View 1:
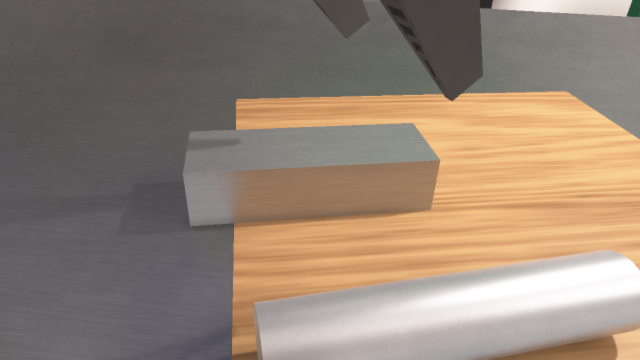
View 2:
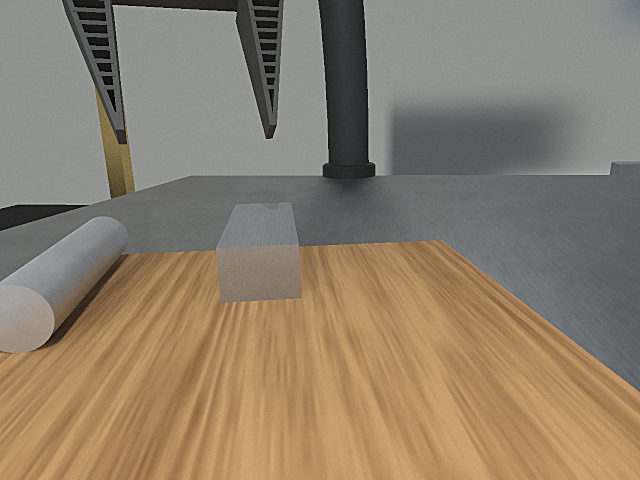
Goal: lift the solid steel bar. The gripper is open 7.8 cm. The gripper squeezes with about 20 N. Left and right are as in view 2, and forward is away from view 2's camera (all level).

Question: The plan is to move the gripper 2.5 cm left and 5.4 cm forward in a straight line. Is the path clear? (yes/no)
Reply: yes
